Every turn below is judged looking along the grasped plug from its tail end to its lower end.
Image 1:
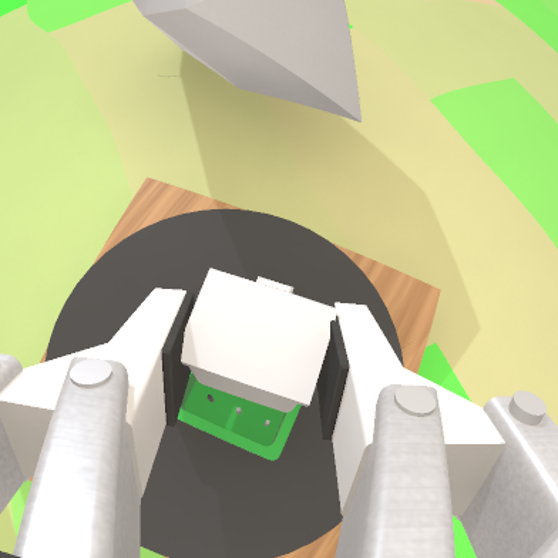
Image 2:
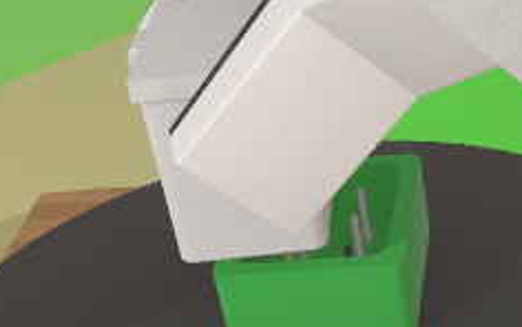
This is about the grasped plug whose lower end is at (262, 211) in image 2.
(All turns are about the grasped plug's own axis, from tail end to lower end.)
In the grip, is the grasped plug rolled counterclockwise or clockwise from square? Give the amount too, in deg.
14° clockwise
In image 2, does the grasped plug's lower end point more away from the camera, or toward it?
Away
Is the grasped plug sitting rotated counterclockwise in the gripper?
No
